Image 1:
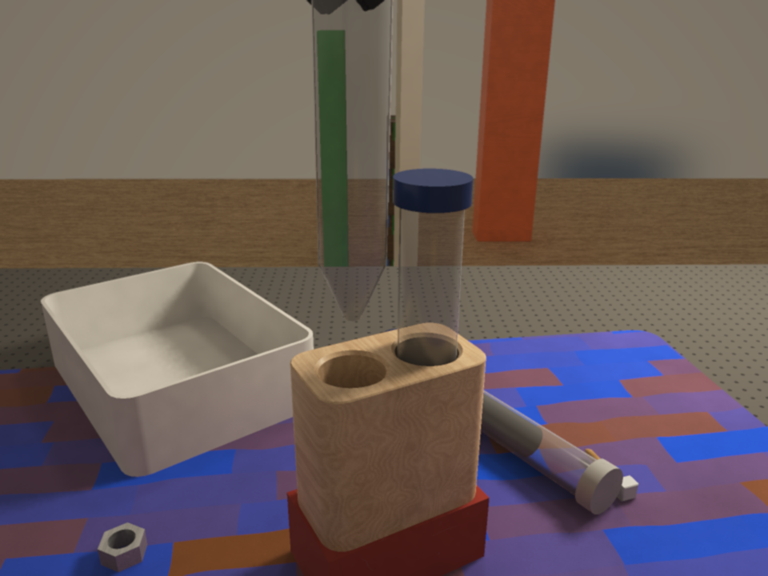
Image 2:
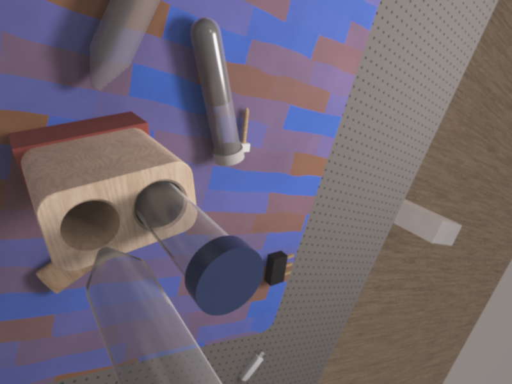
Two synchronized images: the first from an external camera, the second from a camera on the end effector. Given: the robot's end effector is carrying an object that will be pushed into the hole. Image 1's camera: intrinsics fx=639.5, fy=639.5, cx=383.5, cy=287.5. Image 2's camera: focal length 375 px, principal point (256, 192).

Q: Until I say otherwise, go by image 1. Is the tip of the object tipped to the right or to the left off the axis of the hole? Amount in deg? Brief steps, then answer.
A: Tip at (352, 317)
50 mm back along its center line: (352, 196)
If it were straight, that would be at (350, 194)
The difference has a component of 1.7 px to the right
At about 2.72 px/mm, that's 1.7 / 2.72 = 0.6 mm
Its back end leans asin(0.6 / 50) = 1° that way, so its tip points to the left
Final answer: Left, 1°
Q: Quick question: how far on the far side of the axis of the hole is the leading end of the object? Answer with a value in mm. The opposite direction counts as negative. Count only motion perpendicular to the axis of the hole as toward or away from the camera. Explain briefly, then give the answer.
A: Image 1: tip at (352, 317), hole at (352, 368)
Image 2: tip at (104, 252), hole at (92, 227)
Let g be the gap along the axis, d the offset away from image 1's camera, and s the offset to the right in image 1
s ≈ 0.5 mm
In image 1 it looks 20.1 mm out along the axis: 0.87 g + 0.5 d = 20.1
In image 2 it looks 13.0 mm out along the axis: 0.5 g - 0.7 d + 0.5 s = 13.0
Solving: g = 23.8 mm, d = -1.2 mm
Final answer: -1.2
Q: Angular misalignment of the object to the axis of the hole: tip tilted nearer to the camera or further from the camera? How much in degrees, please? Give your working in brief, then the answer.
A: If it were straight, the object would be seen about 65° from end-on
It's seen about 63° from end-on
Its back end leans 65 - 63 = 2° nearer to the camera, so its tip points further from the camera
Final answer: Further, 2°
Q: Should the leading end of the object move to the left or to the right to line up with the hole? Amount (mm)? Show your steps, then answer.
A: Tip at (352, 317), hole at (352, 368)
Gap along the axis ≈ 23.9 mm
Pushed straight in, it lands at (353, 369)
Its miss has a component of 1.1 px to the right
Scale that way ≈ 2.42 px/mm
Offset = 1.1 / 2.42 = 0.5 mm
Final answer: Left, 0.5 mm
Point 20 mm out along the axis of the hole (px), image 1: (351, 324)
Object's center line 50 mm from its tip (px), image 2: (140, 325)
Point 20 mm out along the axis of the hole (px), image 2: (102, 246)
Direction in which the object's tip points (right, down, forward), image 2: [-0.55, -0.41, 0.72]
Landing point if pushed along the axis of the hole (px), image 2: (92, 229)
